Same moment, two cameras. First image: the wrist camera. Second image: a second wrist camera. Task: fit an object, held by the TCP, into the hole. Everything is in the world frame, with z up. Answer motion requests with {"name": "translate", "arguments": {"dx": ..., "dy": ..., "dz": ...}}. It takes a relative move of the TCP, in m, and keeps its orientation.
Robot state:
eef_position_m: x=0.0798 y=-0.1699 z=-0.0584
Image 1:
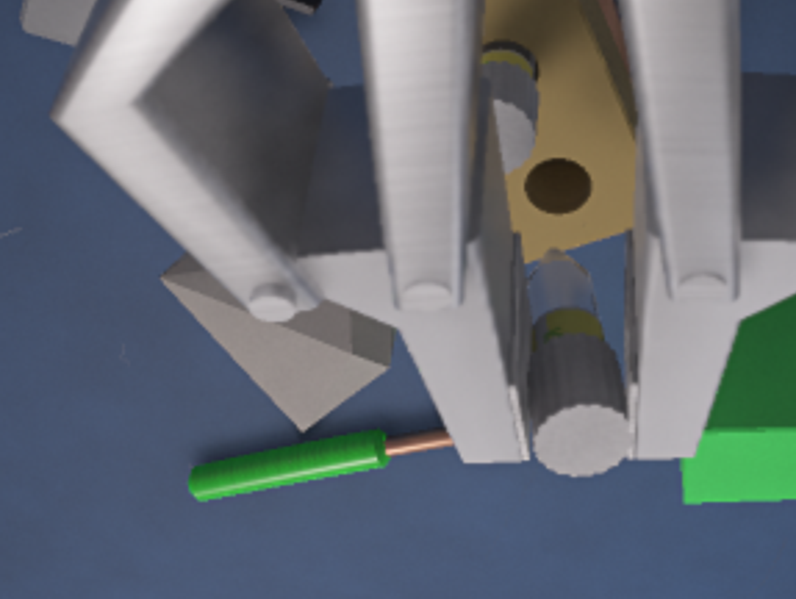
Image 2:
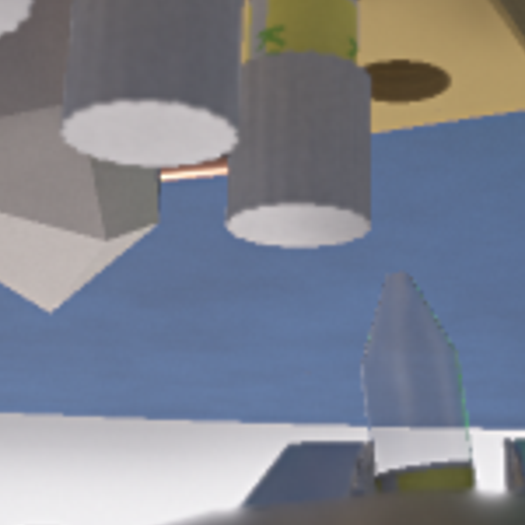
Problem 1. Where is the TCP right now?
x=0.0798 y=-0.1699 z=-0.0584
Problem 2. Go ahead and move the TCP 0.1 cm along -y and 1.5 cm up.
{"name": "translate", "arguments": {"dx": 0.0000, "dy": -0.0010, "dz": 0.0150}}
